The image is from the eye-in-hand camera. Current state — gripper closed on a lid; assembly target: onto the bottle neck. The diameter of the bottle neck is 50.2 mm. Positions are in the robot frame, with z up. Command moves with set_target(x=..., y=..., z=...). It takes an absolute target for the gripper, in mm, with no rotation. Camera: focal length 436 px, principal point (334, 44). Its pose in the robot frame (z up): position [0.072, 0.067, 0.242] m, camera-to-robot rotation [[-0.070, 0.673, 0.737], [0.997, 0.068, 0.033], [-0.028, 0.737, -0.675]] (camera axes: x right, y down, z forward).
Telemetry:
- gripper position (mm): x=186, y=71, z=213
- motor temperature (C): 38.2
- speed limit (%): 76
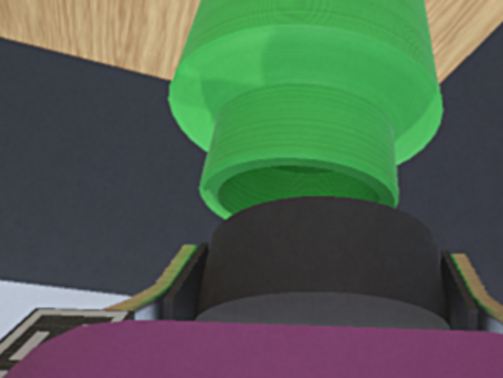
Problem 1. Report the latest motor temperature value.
38.2 C

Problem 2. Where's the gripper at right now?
x=186, y=71, z=213

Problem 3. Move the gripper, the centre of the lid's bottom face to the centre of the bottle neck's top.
set_target(x=181, y=64, z=203)

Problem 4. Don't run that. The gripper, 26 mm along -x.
set_target(x=160, y=71, z=213)
